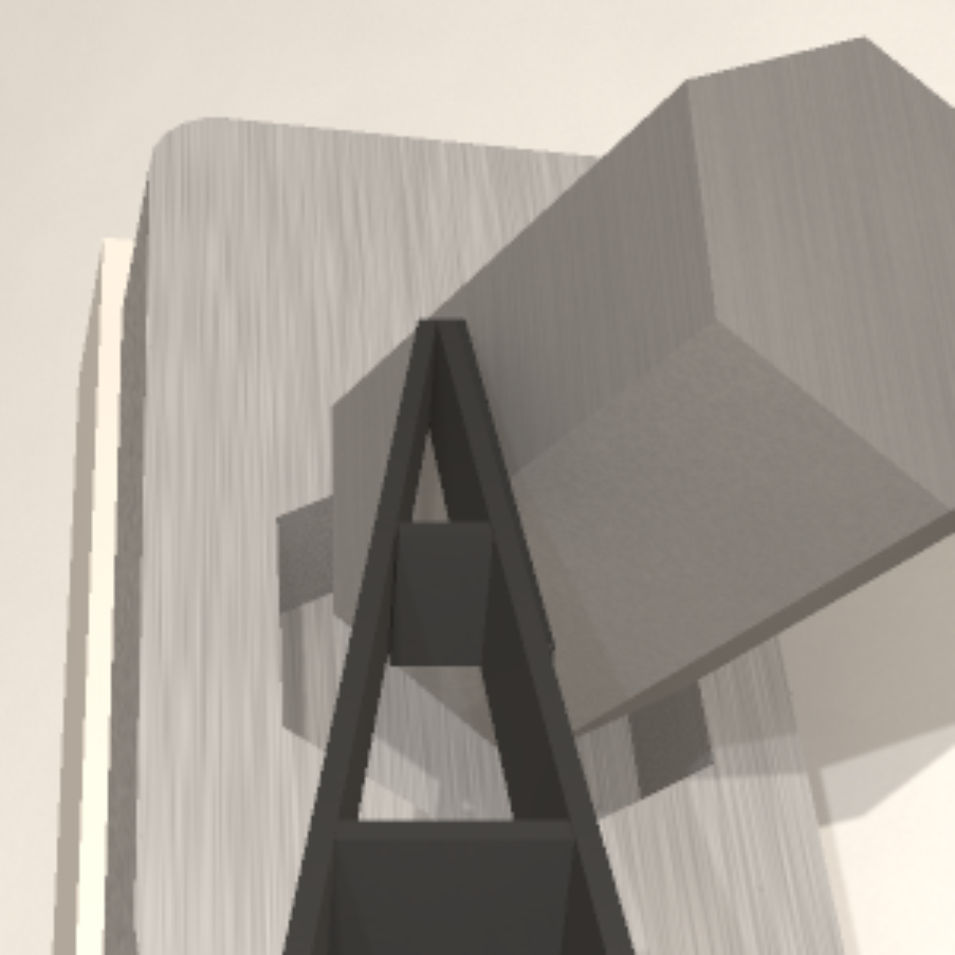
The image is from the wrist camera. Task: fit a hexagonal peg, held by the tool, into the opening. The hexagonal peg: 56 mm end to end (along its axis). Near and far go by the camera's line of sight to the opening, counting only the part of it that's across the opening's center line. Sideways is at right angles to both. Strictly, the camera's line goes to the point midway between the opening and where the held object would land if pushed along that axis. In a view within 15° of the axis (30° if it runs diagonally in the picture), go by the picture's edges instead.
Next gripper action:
Swing the hexagonal peg's back end 19° left, pivoting on its leading end. Shift the hexagonal peg 1.8 mm right and 1.9 mm closer to the camera. Then guide it straight in.
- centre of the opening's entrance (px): x=488, y=636
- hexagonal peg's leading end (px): x=504, y=548
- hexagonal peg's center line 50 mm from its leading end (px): x=851, y=295
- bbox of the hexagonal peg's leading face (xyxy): [331, 361, 675, 755]
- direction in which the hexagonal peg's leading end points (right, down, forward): [-0.39, 0.51, 0.77]
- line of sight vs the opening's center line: 36°
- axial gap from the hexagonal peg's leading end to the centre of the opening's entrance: 10.9 mm
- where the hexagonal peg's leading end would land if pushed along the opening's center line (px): x=476, y=613
